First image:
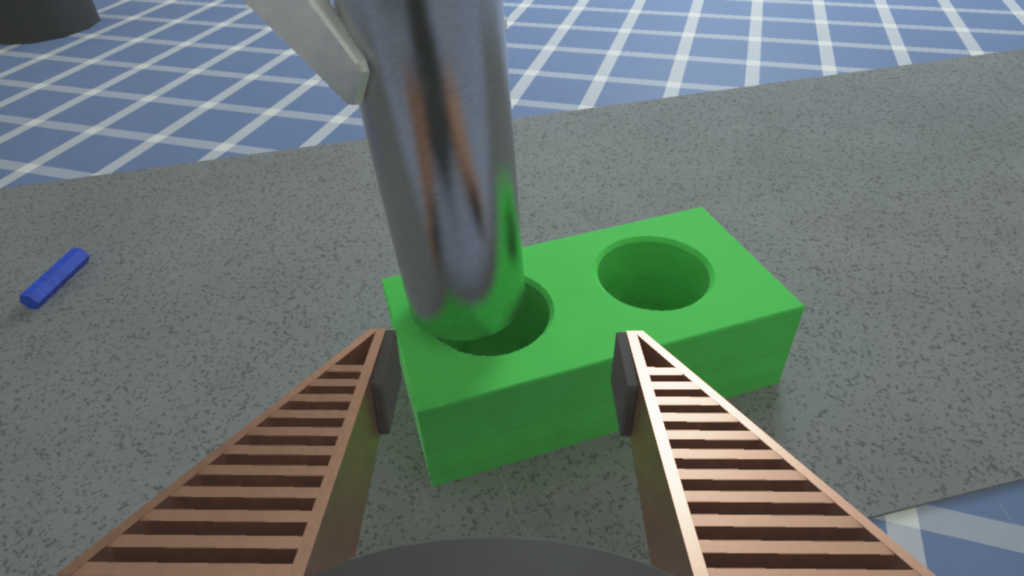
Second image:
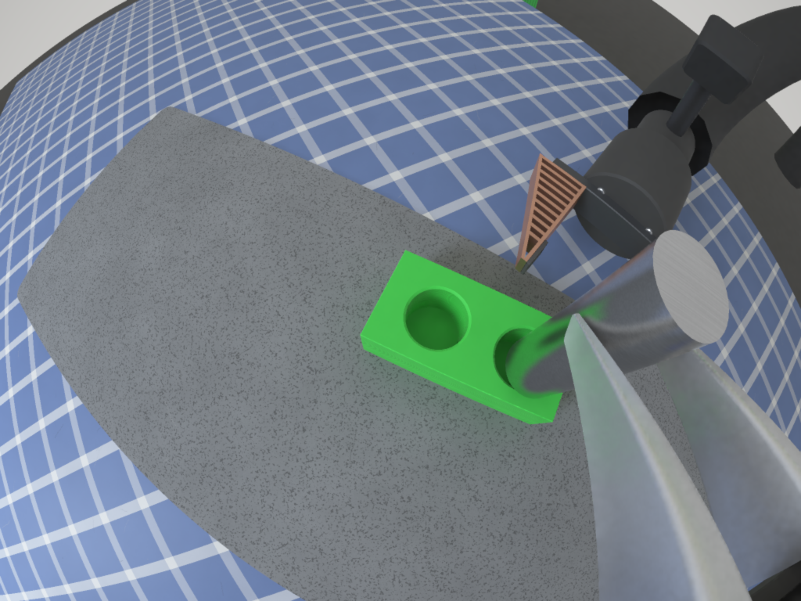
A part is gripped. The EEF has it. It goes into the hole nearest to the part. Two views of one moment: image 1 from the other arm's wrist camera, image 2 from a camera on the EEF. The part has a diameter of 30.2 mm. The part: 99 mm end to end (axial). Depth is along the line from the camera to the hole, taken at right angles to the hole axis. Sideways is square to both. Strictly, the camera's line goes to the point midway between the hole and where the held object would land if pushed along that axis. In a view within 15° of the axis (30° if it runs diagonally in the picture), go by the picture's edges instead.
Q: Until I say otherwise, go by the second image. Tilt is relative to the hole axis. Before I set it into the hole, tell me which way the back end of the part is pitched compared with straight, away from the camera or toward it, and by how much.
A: Away from the camera by 3°
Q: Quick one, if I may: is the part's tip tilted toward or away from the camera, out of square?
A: Toward
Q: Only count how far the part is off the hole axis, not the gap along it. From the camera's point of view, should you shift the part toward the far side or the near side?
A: The near side
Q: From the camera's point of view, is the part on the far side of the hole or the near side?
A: The far side
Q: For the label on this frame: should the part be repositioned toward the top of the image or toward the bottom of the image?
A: Top
